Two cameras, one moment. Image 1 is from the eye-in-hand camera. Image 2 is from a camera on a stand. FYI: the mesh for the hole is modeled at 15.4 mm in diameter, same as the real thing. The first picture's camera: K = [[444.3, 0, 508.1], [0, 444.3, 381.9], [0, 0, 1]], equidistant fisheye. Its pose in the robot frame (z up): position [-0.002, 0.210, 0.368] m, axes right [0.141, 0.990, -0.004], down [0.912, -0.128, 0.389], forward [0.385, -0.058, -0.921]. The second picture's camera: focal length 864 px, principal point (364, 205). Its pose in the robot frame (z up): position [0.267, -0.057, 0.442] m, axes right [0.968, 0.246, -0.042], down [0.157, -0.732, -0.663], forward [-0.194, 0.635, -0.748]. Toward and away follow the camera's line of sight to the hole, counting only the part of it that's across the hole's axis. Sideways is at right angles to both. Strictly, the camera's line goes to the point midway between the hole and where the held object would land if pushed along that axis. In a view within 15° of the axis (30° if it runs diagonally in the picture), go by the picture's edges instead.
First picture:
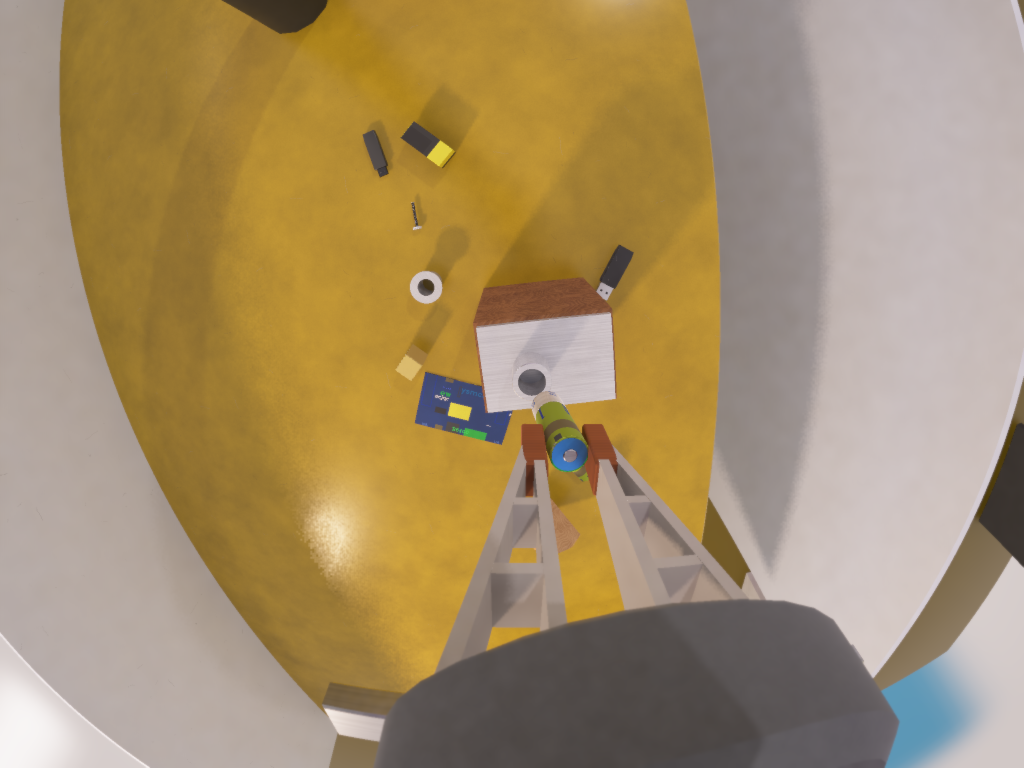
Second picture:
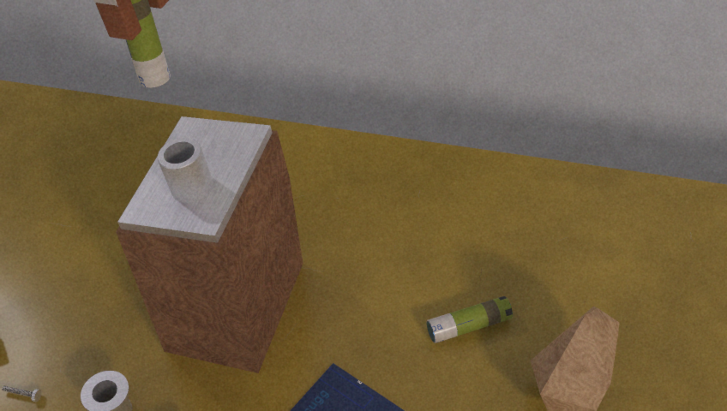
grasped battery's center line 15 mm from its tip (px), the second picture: (146, 51)
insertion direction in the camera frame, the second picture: [0.12, 0.67, 0.73]
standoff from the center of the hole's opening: 41.3 mm
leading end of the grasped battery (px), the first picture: (546, 405)
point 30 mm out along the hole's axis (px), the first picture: (534, 401)
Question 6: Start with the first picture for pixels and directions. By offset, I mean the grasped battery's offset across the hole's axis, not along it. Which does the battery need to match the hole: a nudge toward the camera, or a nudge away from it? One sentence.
It needs a nudge away from the camera.
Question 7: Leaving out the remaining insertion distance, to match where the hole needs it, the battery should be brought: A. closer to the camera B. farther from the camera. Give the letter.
B
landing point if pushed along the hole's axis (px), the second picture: (180, 144)
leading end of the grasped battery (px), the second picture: (155, 79)
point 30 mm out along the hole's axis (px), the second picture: (160, 106)
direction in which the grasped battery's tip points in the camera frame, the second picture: [0.10, 0.74, 0.66]
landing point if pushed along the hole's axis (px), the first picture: (541, 378)
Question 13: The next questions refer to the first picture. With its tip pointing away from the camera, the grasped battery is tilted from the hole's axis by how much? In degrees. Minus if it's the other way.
0
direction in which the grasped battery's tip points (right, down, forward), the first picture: [-0.08, -0.30, 0.95]
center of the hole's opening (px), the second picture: (179, 152)
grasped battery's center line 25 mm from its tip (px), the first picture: (557, 427)
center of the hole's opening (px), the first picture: (532, 382)
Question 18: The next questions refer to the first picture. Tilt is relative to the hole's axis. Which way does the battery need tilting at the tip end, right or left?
Right
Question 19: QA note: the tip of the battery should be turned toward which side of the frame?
Right
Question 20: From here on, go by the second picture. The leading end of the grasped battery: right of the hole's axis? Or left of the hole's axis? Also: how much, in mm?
1.9 mm right
